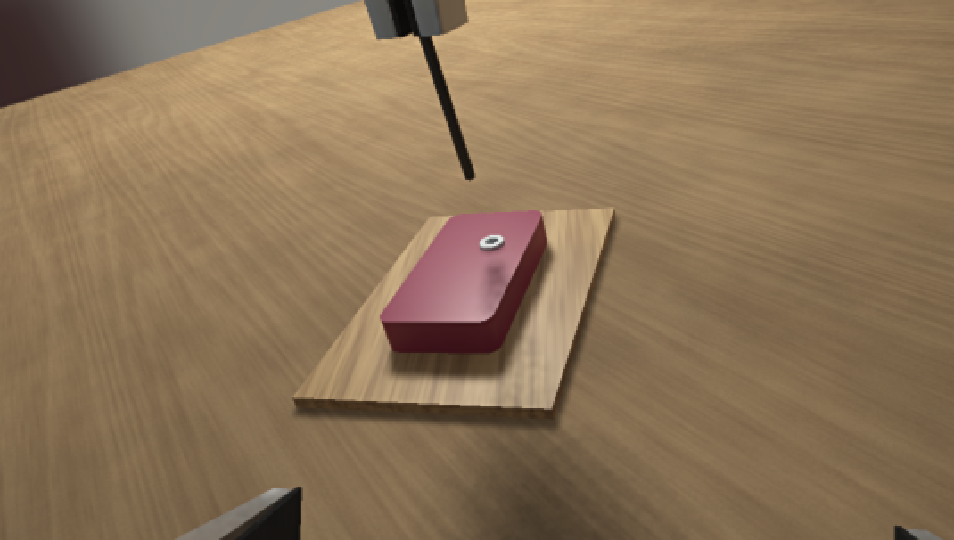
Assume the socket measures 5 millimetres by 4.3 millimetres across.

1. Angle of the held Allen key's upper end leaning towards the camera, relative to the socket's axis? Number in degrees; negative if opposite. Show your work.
If it were straight, the held Allen key would be seen about 67° from end-on
It's seen about 65° from end-on
Its upper end leans 67 - 65 = 2° towards the camera, so its bottom points away from the camera
Answer: 2
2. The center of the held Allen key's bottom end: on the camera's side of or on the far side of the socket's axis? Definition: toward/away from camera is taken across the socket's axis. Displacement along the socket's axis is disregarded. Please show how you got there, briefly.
Bottom at (470, 178), socket at (491, 241)
Gap along the axis ≈ 21.9 mm
Pushed straight in, it lands at (484, 231)
Its miss has a component of 11.1 px away from the camera
Scale that way ≈ 1.27 px/mm
Offset = 11.1 / 1.27 = 8.7 mm
Answer: Far side
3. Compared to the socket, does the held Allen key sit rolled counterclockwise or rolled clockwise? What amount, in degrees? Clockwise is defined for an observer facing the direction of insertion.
Can't tell exactly from this view: somewhere between 52° clockwise and 19° counterclockwise. I'd look again from closer, or from another side.
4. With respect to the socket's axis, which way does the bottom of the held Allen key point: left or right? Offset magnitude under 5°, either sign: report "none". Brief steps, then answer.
Bottom at (470, 178)
50 mm back along its center line: (427, 43)
If it were straight, that would be at (435, 39)
The difference has a component of 8.9 px left
At about 3.12 px/mm, that's 8.9 / 3.12 = 2.9 mm
Its upper end leans asin(2.9 / 50) = 3° that way, so its bottom points right
Answer: none
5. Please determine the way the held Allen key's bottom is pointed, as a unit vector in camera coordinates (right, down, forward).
[0.24, 0.84, 0.49]
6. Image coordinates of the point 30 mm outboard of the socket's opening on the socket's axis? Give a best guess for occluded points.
(472, 165)
